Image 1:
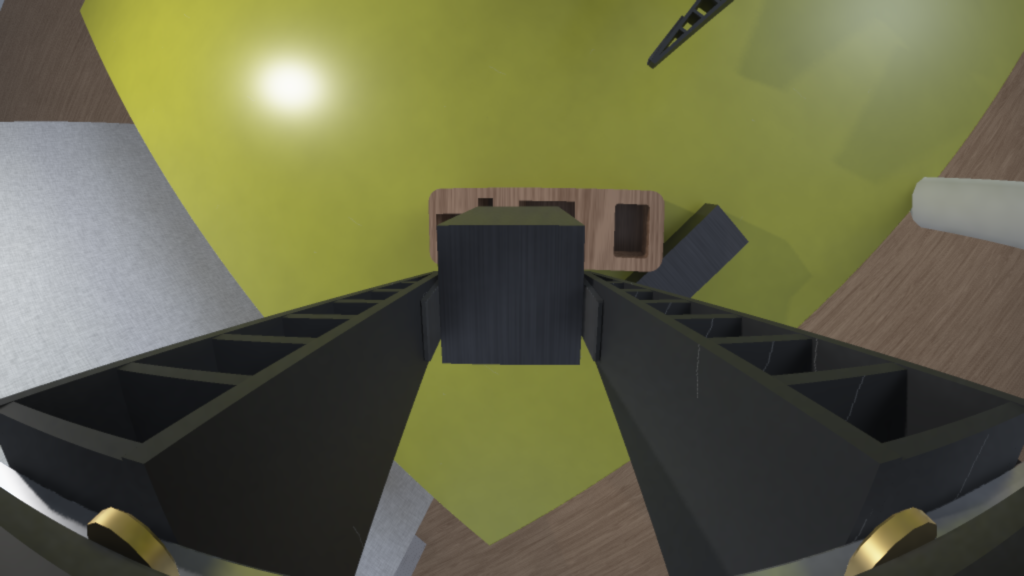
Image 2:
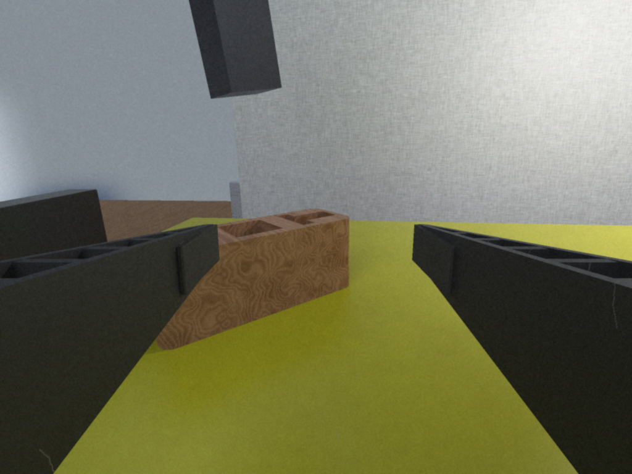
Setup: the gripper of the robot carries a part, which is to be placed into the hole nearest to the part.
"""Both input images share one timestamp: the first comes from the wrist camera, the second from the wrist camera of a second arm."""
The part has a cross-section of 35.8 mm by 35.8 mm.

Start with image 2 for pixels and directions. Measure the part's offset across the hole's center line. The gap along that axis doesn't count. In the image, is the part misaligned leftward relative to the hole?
No

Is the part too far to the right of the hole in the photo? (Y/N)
Y

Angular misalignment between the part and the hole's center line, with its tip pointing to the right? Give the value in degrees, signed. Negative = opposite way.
7

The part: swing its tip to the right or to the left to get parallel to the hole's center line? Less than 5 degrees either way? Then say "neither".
Left

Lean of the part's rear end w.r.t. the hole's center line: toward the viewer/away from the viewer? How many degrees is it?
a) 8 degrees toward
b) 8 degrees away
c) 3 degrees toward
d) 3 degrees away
c

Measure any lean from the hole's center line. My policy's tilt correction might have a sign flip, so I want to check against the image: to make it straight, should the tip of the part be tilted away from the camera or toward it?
The tip should be tilted toward the camera.

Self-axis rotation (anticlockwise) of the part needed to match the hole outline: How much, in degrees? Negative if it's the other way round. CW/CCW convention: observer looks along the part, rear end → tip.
0

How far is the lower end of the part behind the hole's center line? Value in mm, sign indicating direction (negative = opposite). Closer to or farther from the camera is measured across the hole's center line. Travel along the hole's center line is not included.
2.2

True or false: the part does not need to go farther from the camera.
True
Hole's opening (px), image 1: [546, 228]
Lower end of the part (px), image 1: [517, 246]
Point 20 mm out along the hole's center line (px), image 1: [543, 231]
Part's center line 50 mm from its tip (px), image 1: [514, 266]
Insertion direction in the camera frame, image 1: [0.16, -0.21, 0.96]
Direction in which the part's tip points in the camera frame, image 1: [0.03, -0.23, 0.97]
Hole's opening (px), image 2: [249, 227]
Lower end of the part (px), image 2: [245, 93]
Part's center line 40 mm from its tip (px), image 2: [232, 25]
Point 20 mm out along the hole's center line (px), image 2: [247, 201]
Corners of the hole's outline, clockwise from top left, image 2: [216, 227], [259, 219], [283, 228], [236, 237]
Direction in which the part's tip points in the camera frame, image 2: [0.13, 0.93, 0.35]
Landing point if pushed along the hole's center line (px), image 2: [255, 226]
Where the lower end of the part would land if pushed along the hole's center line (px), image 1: [538, 228]
